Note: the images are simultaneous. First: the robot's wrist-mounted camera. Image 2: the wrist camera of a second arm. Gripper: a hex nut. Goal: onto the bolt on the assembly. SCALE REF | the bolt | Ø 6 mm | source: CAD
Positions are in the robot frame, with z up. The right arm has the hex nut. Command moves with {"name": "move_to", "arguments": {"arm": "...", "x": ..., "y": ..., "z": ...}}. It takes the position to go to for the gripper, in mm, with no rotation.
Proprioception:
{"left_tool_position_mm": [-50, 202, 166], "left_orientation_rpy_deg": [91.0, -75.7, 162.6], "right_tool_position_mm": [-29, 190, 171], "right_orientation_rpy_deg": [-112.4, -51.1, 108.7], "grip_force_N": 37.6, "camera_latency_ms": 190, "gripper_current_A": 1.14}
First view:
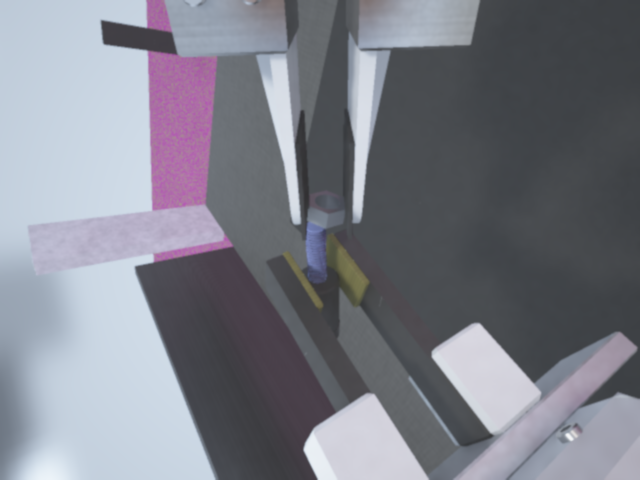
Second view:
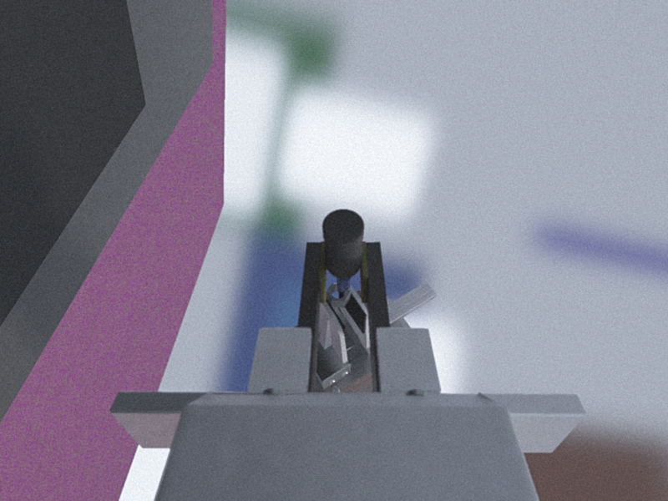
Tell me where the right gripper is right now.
[-29, 190, 171]
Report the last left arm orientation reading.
[91.0, -75.7, 162.6]
